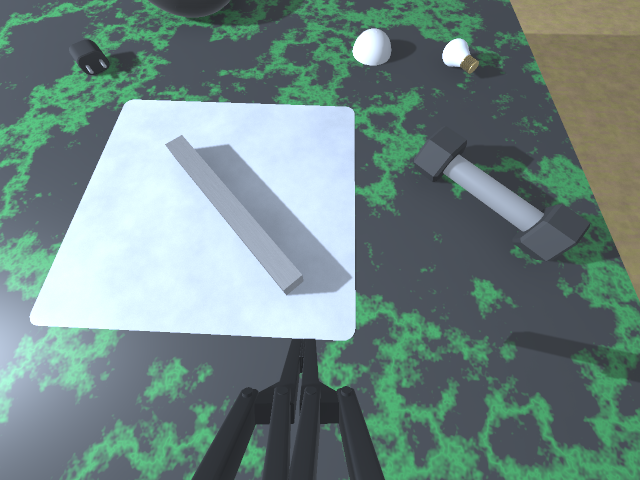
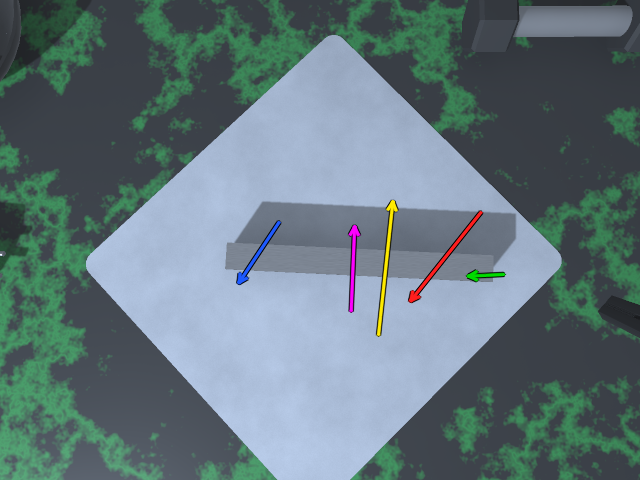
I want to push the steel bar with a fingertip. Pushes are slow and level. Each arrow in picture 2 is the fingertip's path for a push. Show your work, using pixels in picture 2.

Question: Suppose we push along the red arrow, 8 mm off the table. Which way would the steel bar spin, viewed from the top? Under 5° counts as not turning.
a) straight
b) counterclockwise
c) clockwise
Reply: Center of mass: [358, 262]
Path: [480, 212] to [410, 300]
Looking along the push, its line passes 56 mm left of the center of mass.
Pushing on the left turns it clockwise.
Answer: c
